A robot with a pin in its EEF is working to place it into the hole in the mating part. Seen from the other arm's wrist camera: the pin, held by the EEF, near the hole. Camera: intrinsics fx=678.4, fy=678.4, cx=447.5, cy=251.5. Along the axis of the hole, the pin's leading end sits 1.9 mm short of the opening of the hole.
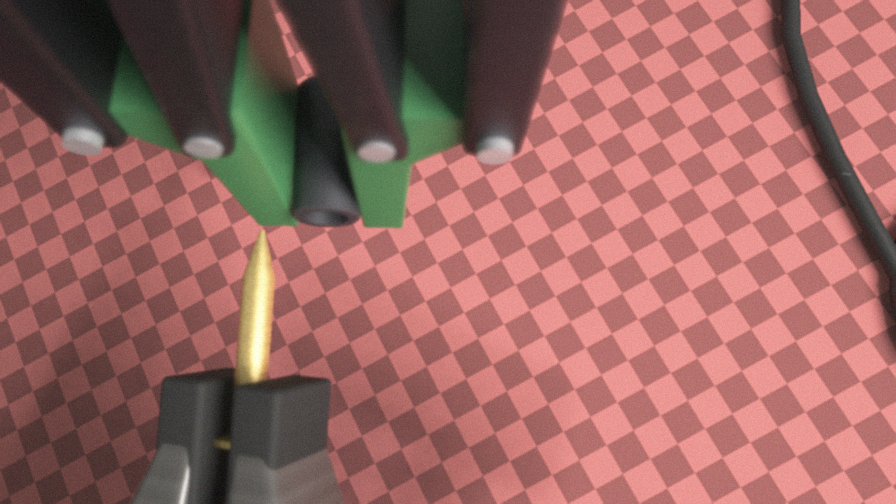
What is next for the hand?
Tilt the pin's tail end 12 deg towards the camera, pivoting on its tip. Shift the pin 10.5 mm right and 2.8 mm towards the camera. Then push it straight in.
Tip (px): [262, 230]
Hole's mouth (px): [326, 218]
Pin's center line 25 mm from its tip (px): [251, 378]
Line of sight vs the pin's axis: 86 deg
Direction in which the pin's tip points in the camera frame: [0.06, -1.00, 0.05]
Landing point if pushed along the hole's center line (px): [263, 219]
